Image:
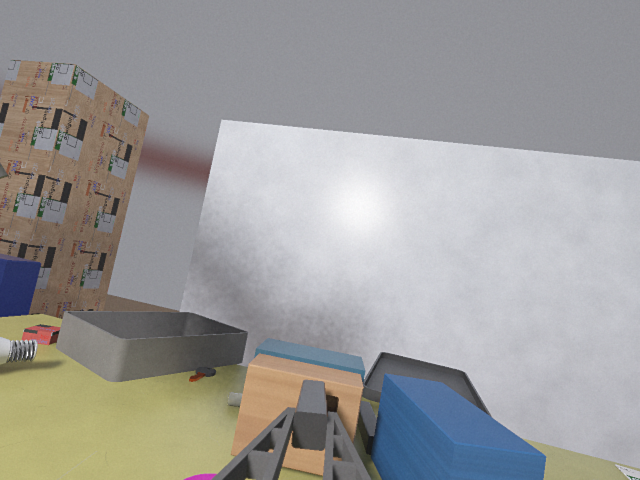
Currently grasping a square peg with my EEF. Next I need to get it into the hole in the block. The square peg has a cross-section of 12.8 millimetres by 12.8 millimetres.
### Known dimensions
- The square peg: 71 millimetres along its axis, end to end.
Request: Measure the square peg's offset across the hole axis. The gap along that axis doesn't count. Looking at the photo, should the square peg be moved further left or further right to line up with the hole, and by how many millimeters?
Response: Further right, 8.9 mm

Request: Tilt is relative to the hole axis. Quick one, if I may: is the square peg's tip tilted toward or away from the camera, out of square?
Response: Away

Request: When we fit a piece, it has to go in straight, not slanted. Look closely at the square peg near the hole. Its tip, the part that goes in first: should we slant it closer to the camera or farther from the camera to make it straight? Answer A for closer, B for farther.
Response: A

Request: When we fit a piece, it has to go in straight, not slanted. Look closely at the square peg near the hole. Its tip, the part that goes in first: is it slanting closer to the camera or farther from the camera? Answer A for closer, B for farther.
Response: B

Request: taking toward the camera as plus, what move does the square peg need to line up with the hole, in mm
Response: -10.0 mm

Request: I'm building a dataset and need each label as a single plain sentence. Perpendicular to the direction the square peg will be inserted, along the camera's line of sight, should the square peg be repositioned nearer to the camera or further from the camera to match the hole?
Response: It should be repositioned further from the camera.

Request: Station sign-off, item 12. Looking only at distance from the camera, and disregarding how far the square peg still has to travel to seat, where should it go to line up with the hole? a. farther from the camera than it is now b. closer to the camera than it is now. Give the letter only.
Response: a

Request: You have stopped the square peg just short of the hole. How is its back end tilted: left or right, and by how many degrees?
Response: Right, 2°

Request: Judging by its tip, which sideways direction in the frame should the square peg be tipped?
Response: Right

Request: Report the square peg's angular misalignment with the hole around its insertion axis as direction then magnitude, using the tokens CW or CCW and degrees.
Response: CCW 5

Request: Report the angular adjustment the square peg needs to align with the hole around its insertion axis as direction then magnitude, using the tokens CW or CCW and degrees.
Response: CW 5

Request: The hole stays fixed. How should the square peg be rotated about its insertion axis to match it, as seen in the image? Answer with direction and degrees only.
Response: clockwise 5 degrees
